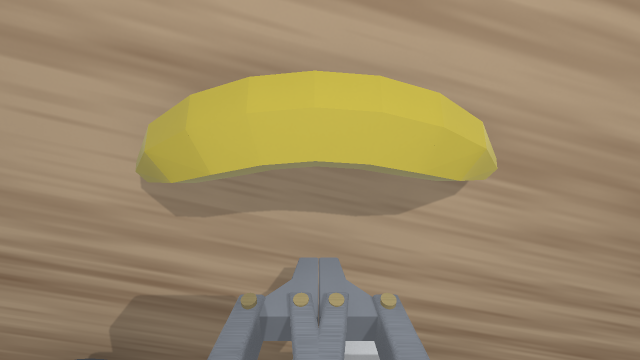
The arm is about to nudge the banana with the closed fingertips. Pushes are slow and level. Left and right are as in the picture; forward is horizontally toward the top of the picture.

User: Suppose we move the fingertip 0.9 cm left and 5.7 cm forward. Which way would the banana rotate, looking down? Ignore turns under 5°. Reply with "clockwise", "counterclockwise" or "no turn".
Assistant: clockwise

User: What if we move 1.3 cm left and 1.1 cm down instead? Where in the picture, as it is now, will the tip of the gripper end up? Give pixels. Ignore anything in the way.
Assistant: [287, 249]

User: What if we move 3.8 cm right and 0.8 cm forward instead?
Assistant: [426, 252]

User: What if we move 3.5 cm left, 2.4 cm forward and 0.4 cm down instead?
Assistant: [214, 206]

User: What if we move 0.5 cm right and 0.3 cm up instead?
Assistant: [332, 274]
